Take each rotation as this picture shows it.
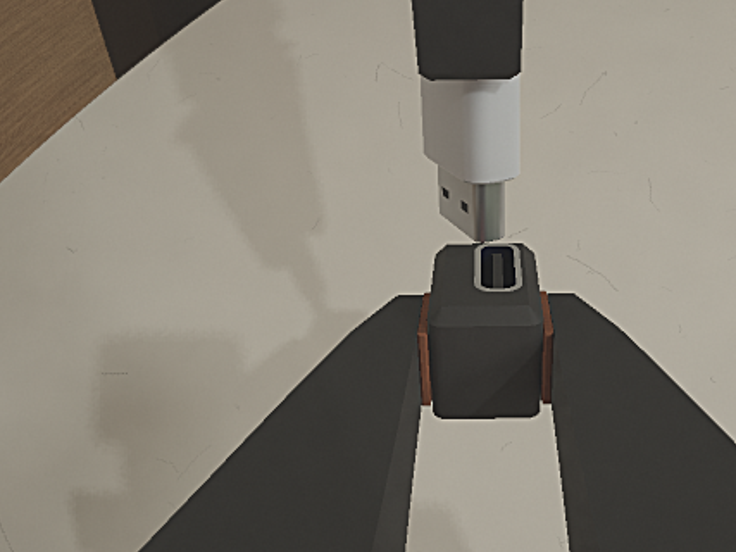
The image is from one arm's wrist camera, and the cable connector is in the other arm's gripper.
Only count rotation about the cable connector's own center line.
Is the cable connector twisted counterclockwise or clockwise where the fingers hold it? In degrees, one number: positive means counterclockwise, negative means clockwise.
+27
